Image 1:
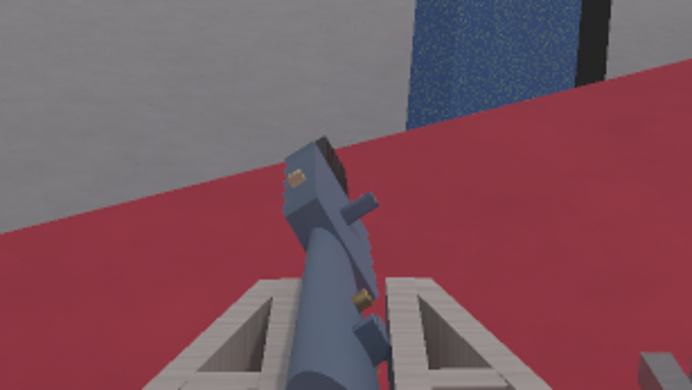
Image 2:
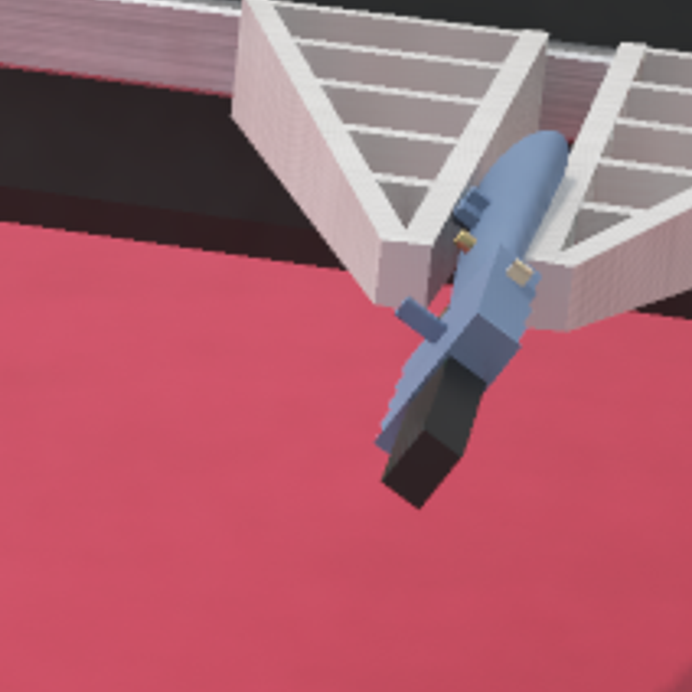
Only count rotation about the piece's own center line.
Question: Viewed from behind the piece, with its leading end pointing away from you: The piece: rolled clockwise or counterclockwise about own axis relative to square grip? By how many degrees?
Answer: 31° counterclockwise

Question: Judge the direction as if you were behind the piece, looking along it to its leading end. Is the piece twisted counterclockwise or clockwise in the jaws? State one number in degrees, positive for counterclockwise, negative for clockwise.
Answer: 31
